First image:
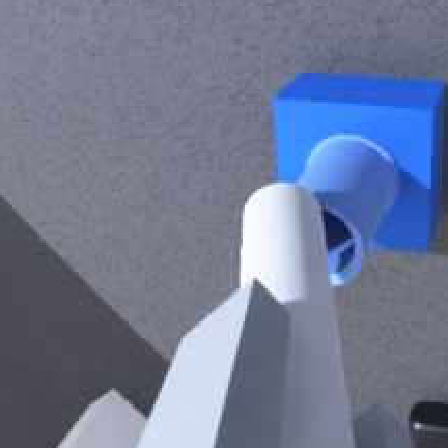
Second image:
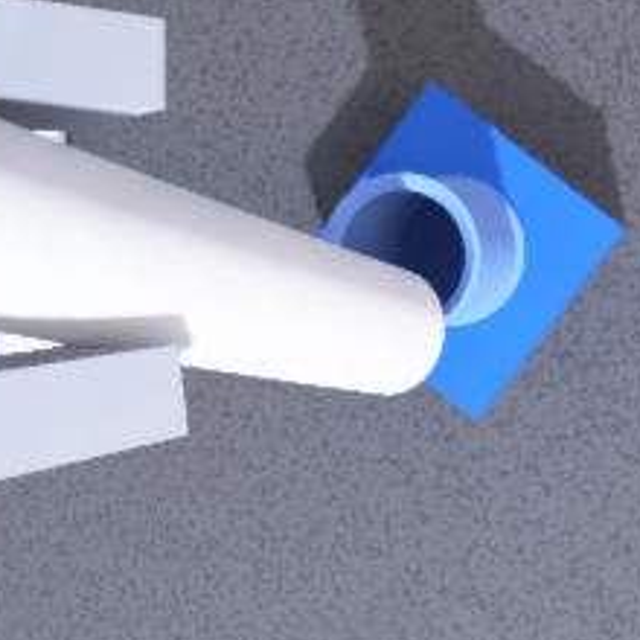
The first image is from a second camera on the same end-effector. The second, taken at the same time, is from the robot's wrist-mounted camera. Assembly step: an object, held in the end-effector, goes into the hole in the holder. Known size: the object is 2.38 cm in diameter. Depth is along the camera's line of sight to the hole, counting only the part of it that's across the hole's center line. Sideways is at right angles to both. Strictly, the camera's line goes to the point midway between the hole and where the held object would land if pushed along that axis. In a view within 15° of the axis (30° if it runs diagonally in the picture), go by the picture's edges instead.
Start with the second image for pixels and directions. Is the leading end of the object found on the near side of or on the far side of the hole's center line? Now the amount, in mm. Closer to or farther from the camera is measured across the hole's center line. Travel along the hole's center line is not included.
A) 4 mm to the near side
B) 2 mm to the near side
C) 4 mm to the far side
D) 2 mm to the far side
C
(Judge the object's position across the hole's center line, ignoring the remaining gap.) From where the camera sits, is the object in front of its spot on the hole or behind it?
behind
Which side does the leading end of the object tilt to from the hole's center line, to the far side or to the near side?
Near side
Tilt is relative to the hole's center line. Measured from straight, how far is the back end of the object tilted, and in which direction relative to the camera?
14°, away from the camera
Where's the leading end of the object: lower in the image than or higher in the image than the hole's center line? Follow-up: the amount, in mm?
Lower, 14 mm
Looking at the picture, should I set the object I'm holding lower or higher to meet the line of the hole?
higher
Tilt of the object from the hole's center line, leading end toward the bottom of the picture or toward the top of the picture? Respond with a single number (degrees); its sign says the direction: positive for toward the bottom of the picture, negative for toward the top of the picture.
16
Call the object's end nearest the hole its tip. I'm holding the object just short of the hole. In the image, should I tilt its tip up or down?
Up
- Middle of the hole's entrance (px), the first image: [314, 245]
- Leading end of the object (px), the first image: [282, 217]
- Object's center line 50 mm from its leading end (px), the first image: [287, 320]
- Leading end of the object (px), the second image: [389, 331]
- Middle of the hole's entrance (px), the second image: [399, 255]
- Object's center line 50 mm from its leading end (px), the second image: [212, 286]
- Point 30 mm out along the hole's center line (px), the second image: [350, 260]
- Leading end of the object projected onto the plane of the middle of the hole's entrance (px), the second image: [395, 328]
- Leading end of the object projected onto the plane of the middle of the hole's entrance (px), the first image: [287, 210]
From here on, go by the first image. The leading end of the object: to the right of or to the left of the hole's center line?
Left
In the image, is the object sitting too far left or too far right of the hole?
Left
